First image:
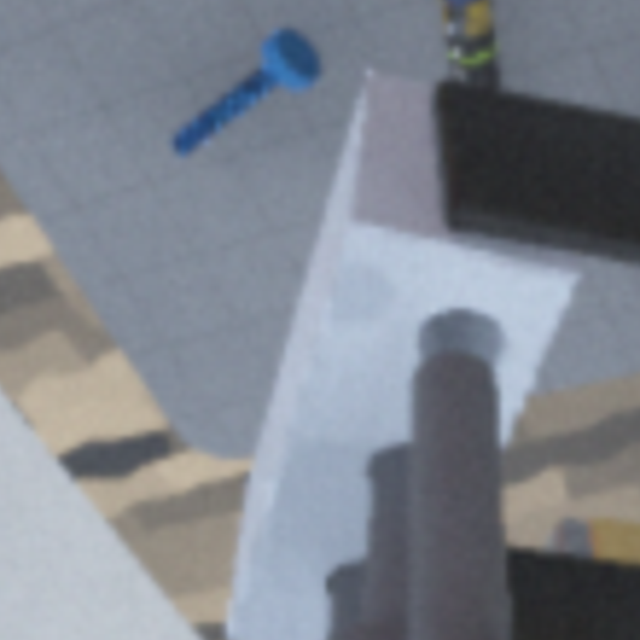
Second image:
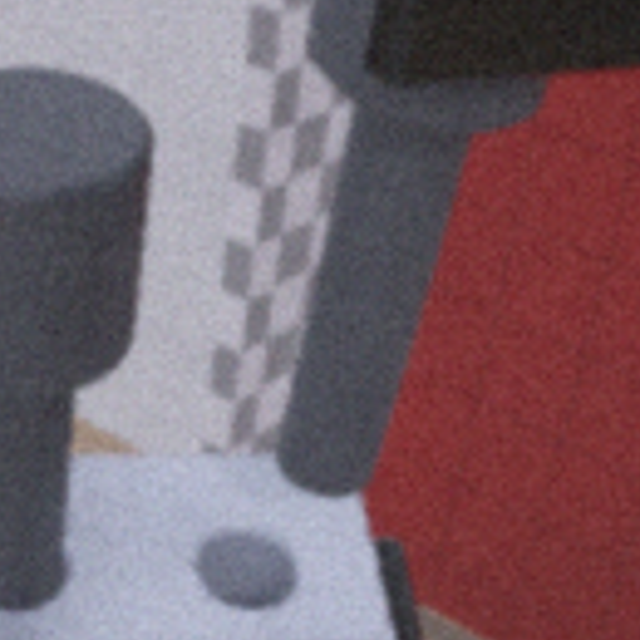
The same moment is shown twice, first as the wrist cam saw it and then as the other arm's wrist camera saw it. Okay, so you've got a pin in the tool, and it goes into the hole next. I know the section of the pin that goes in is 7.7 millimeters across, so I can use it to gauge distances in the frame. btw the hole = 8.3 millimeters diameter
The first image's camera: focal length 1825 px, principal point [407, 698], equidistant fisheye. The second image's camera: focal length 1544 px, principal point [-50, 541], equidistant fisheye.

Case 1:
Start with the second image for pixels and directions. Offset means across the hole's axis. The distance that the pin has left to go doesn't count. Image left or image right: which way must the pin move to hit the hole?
Image left
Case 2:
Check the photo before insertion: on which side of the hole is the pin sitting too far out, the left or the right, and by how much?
The right, 4.0 mm
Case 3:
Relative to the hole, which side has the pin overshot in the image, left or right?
Right
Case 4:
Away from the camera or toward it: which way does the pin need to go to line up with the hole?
toward
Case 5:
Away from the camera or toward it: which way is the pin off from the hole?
away
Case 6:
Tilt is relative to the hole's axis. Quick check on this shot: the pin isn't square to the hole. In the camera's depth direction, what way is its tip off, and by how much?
Away from the camera, 2°
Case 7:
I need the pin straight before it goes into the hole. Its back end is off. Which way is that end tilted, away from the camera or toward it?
Toward the camera.
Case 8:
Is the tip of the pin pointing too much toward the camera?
No
